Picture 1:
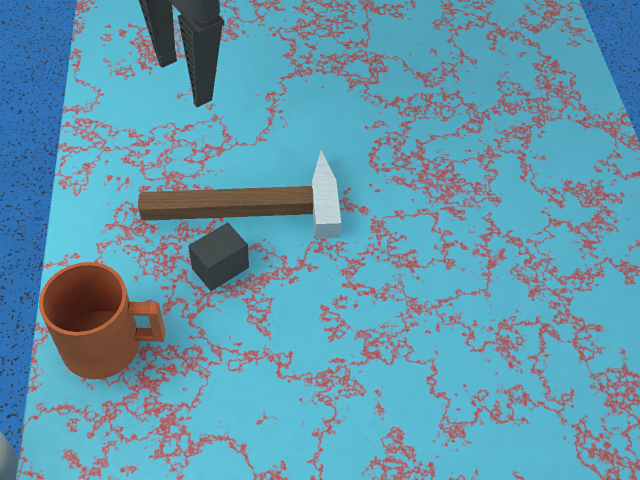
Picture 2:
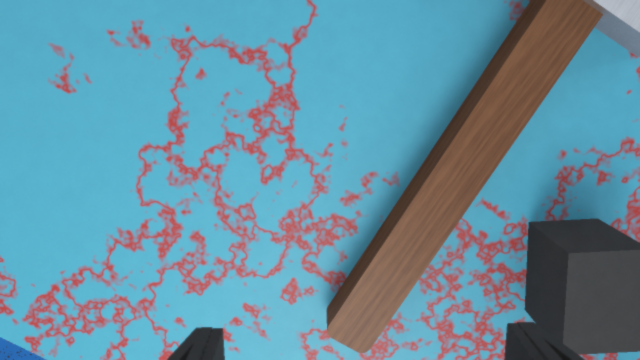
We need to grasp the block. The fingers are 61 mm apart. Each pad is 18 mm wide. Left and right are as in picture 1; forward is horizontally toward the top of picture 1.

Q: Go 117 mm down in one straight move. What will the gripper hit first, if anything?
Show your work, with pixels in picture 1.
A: Path of the gripper's tip: [185, 82] to [195, 159]
Height above the table: 154 mm to 37 mm
Nothing is in the way.
Answer: Nothing
